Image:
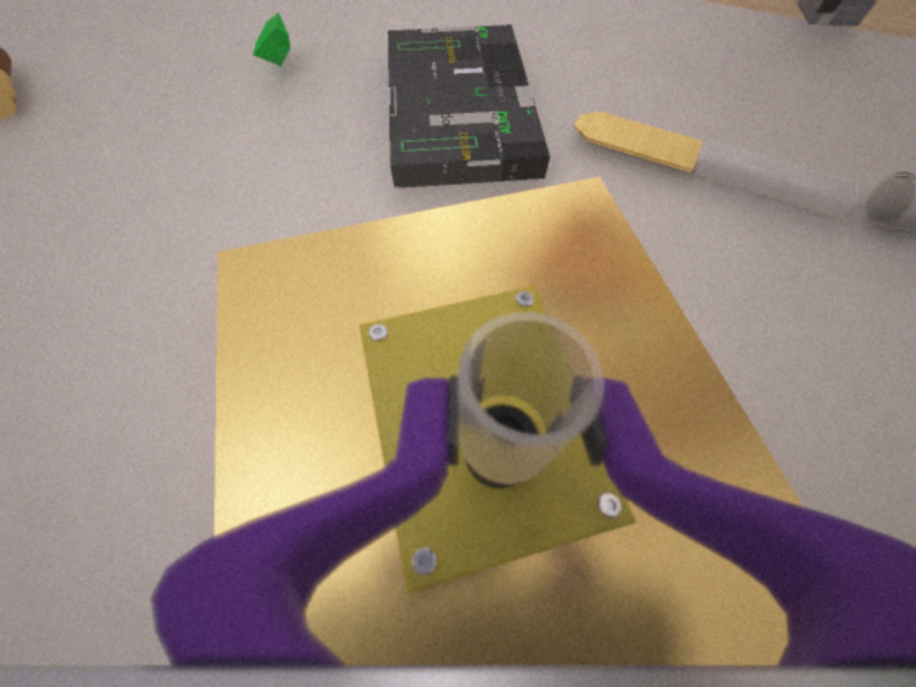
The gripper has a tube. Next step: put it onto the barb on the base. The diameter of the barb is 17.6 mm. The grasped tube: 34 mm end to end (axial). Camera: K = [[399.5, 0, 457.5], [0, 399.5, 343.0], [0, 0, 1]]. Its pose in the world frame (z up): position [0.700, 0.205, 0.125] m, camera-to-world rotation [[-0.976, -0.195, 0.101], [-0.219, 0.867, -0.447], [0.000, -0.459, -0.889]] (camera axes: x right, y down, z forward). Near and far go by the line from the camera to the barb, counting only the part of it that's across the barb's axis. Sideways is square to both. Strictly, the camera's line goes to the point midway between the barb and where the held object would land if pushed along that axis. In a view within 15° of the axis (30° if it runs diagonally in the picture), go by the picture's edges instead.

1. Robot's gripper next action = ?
It's lined up and straight, so push it straight on.
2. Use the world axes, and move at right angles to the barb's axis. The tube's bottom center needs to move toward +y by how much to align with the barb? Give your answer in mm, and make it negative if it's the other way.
0.1
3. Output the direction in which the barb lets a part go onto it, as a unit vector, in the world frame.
[0.00, 0.00, -1.00]
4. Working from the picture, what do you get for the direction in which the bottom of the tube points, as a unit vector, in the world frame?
[0.00, 0.00, -1.00]
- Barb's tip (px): [505, 434]
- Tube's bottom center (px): [505, 434]
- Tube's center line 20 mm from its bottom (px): [517, 405]
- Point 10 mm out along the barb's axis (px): [510, 421]
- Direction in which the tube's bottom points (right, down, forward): [0.00, 0.46, 0.89]
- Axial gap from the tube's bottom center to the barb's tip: 0.2 mm
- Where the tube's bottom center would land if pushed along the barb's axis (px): [505, 434]
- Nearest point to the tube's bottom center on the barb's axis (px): [505, 434]
